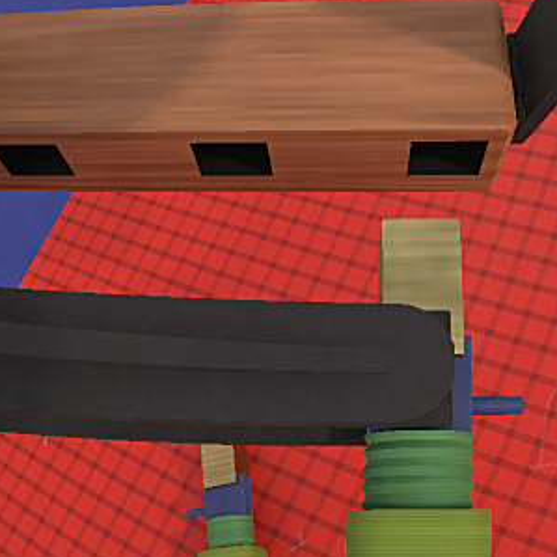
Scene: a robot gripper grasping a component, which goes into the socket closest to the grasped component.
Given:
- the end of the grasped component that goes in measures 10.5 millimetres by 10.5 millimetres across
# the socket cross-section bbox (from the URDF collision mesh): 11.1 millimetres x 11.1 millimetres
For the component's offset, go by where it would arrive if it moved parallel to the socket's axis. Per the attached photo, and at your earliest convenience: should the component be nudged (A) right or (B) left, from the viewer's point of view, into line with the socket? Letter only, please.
A
